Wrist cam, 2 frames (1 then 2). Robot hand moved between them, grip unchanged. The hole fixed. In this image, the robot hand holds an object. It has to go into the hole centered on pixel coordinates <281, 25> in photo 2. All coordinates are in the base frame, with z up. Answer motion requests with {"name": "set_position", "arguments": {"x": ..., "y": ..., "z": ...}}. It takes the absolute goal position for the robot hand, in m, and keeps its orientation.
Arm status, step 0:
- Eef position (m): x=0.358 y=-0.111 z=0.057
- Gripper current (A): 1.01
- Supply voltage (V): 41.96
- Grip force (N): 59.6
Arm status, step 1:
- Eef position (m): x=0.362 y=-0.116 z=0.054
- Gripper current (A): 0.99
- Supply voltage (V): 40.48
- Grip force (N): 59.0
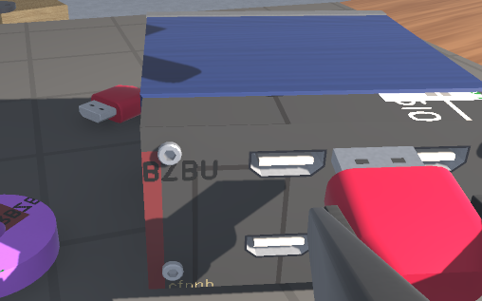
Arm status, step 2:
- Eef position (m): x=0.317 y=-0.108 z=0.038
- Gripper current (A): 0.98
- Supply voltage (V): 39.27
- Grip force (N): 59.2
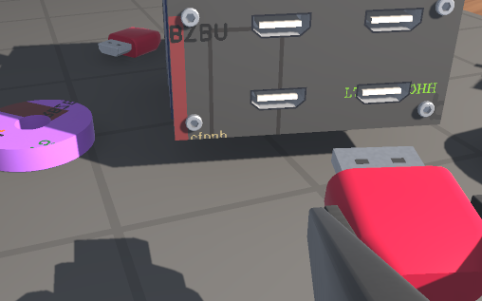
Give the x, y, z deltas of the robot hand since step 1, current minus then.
x=-0.045 y=0.008 z=-0.016
